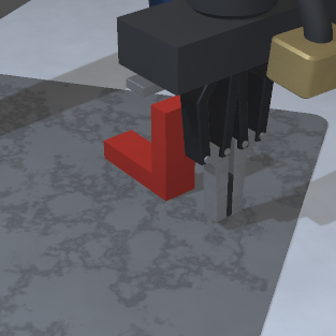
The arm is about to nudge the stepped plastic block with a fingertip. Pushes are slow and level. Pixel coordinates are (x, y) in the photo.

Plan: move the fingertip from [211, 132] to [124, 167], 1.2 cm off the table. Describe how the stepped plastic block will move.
It slides, and turns counterclockwise by about 65° (seen from above).
